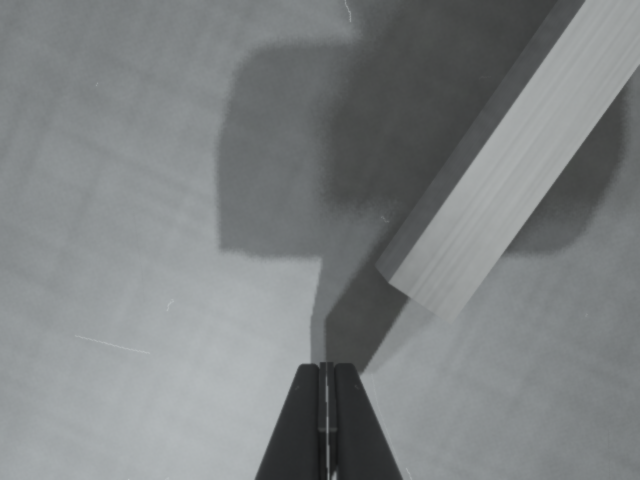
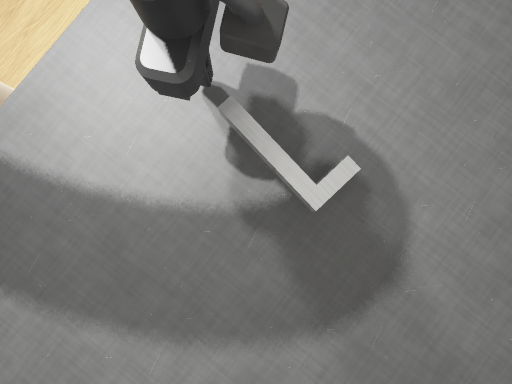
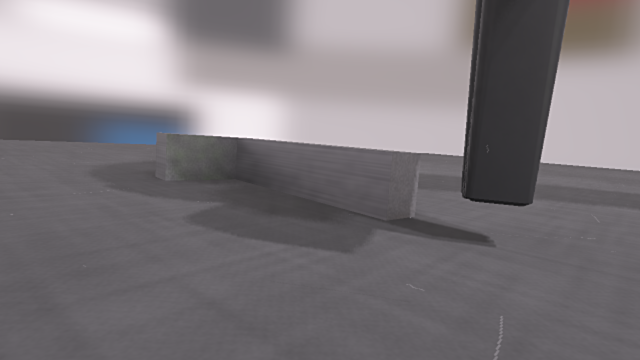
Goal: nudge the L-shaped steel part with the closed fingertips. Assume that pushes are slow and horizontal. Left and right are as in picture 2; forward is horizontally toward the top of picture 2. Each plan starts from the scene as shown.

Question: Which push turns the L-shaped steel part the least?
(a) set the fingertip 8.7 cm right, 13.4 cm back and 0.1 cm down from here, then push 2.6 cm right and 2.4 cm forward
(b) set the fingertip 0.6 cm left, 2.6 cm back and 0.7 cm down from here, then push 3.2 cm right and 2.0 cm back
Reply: (b)

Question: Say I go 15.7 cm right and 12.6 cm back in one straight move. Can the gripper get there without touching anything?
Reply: No

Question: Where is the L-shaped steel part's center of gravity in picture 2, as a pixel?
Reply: [287, 160]

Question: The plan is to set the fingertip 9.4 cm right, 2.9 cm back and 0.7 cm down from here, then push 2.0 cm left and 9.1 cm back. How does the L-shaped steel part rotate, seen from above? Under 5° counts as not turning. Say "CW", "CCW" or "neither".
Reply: CCW

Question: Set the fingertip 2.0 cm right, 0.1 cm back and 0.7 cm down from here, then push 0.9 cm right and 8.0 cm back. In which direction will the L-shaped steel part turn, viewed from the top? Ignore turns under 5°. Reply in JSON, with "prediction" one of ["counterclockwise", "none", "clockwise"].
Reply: {"prediction": "counterclockwise"}

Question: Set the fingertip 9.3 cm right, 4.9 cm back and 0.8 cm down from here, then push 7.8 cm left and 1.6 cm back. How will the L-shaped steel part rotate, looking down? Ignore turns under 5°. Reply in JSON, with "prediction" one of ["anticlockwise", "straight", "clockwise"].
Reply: {"prediction": "anticlockwise"}
